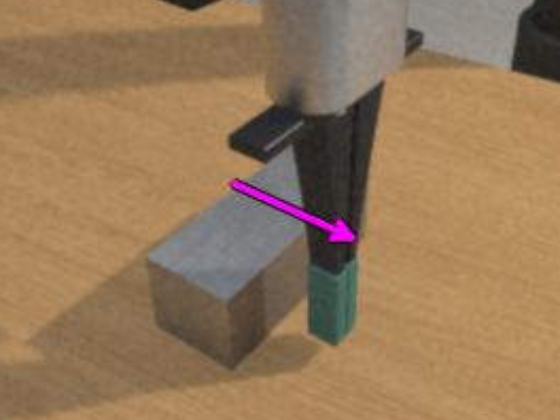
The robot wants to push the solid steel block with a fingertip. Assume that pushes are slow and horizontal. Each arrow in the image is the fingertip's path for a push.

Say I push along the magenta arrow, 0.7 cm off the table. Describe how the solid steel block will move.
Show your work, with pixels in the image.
The push goes from (234, 183) to (351, 237).
In the image, it goes mostly right.
The center of mass is at (267, 245). Projected to the push's height, it's at (267, 267).
The push's line passes above the center of mass.
Pushing right, above the center of mass, turns it clockwise.
Answer: It slides, and turns clockwise by about 40° (seen from above).
